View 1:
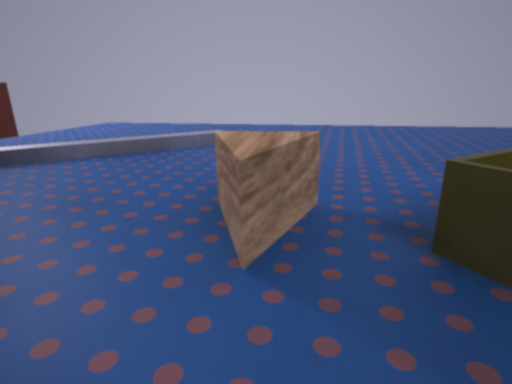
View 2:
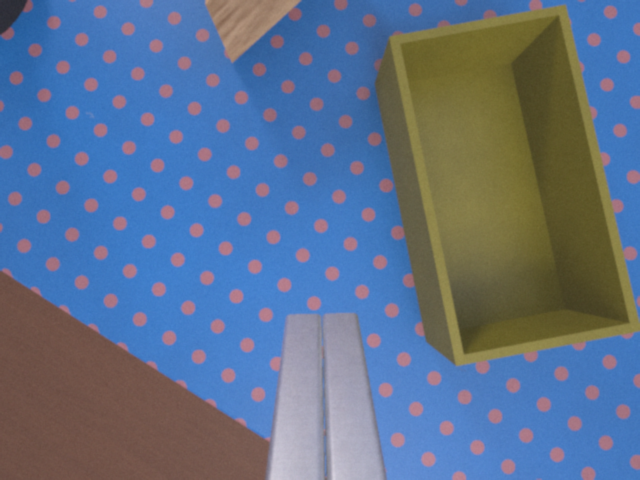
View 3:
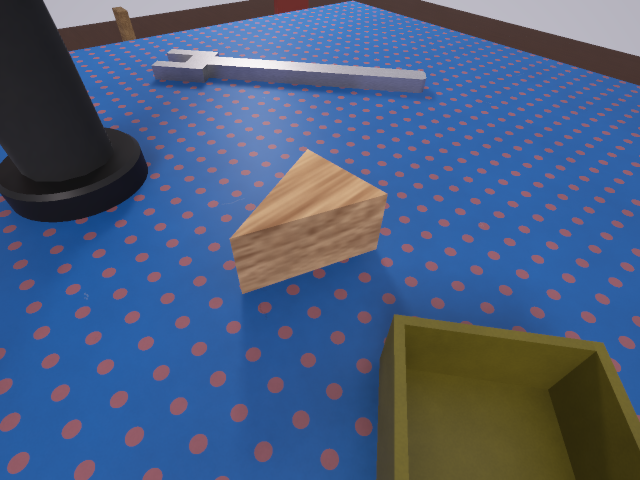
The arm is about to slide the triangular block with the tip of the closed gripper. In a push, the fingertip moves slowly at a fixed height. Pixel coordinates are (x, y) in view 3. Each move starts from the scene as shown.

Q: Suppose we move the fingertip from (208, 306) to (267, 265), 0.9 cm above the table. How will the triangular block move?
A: It slides along with almost no turn.

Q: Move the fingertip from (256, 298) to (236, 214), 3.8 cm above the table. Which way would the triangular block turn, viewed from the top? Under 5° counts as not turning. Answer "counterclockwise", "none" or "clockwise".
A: clockwise

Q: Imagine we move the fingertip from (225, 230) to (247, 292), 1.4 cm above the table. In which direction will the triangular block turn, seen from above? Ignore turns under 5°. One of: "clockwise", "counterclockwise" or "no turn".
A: counterclockwise

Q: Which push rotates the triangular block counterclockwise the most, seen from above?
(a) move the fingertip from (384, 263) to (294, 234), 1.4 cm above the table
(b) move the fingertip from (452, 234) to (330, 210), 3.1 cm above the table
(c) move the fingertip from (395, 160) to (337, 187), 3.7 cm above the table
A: (b)
